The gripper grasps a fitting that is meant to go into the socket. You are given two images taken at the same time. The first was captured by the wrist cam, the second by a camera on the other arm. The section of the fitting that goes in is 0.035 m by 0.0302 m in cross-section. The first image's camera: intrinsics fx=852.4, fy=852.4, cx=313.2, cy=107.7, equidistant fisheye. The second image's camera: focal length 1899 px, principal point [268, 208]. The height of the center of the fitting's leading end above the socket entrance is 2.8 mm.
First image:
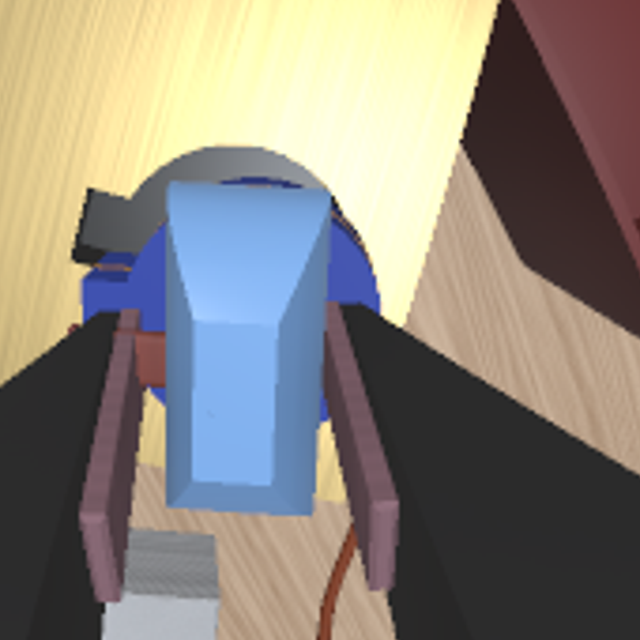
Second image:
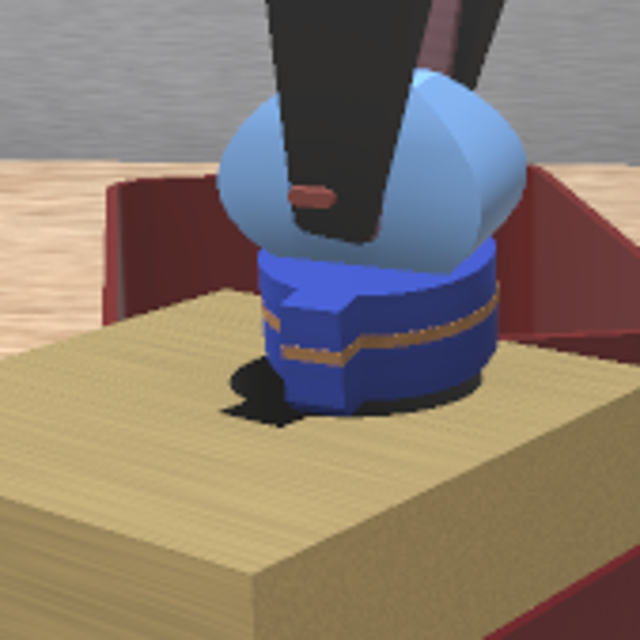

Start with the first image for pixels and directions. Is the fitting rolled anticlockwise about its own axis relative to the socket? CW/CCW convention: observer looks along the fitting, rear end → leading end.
yes

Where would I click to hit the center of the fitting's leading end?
[258, 288]

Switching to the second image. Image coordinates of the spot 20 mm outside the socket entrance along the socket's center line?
[352, 226]

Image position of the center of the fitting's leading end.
[382, 352]

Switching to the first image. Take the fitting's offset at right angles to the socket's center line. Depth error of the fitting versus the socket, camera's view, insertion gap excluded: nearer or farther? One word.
farther

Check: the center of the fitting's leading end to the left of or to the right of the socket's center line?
right

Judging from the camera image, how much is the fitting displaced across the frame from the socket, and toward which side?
2.6 mm toward the right

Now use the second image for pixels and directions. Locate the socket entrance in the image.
[355, 377]

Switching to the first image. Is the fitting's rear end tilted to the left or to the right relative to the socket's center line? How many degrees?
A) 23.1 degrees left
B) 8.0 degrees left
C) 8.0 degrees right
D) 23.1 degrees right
B

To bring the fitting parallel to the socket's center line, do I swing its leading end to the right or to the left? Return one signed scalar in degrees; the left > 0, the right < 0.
8.0

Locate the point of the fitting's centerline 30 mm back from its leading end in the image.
[240, 376]

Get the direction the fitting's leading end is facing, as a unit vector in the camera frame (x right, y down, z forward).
[0.00, -0.08, 1.00]

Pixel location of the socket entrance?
[233, 266]

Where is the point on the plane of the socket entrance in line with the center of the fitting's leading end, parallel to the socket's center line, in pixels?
[257, 283]

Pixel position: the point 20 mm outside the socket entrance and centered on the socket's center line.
[242, 310]

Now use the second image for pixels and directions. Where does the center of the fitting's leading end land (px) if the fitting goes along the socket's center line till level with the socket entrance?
[382, 372]

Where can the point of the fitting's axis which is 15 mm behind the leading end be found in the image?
[375, 244]

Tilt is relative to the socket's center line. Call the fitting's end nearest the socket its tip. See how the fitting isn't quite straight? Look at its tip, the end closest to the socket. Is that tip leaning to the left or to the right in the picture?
Right
